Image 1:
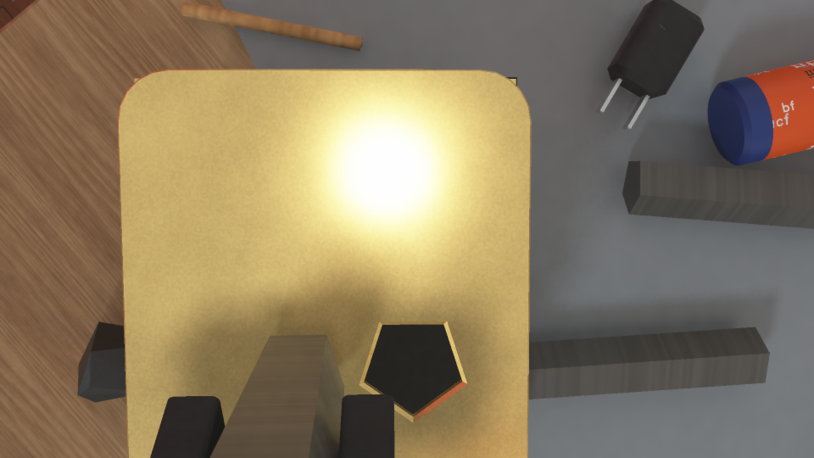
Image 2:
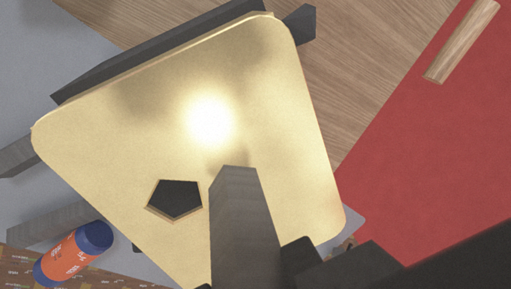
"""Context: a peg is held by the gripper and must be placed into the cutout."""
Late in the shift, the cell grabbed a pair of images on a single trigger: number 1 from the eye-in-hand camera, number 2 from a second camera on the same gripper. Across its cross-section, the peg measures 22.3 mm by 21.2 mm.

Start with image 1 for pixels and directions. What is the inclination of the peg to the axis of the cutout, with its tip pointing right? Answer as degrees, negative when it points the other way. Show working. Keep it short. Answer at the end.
Tip at (298, 373)
50 mm back along its center line: (279, 447)
If it were straight, that would be at (266, 447)
The difference has a component of 13.4 px right
At about 5.59 px/mm, that's 13.4 / 5.59 = 2.4 mm
Its back end leans asin(2.4 / 50) = 3° that way, so its tip points left
Answer: -3
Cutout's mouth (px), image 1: (413, 367)
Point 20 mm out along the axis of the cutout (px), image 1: (416, 389)
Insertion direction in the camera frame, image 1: [-0.03, -0.08, 1.00]
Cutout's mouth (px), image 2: (176, 201)
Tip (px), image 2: (235, 184)
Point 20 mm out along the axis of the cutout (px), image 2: (174, 235)
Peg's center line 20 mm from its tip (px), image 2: (241, 218)
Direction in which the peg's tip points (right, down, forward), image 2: [-0.18, -0.49, 0.85]
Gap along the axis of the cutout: 6.7 mm
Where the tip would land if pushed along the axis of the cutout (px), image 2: (233, 175)
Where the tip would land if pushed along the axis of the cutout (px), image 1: (301, 366)
